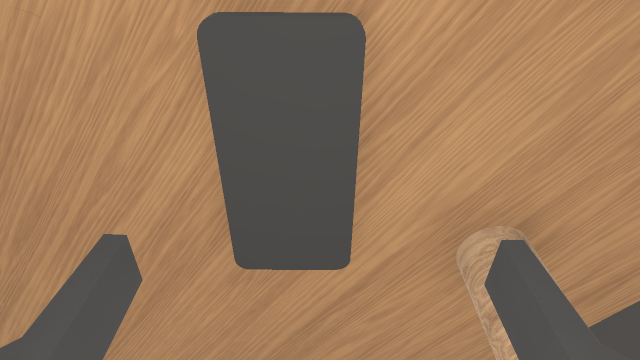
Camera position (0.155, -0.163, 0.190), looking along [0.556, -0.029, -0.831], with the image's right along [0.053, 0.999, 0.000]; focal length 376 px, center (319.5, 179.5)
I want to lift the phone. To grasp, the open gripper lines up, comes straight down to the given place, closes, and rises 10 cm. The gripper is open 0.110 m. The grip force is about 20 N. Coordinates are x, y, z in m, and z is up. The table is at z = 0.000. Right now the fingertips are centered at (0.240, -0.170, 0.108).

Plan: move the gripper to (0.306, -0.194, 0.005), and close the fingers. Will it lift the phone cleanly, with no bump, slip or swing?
Yes

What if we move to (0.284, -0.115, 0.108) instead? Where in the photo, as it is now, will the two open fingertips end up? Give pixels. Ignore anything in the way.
(319, 337) and (615, 341)

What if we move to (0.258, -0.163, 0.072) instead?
(199, 225) and (465, 229)

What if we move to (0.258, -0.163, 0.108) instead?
(174, 296) and (502, 300)
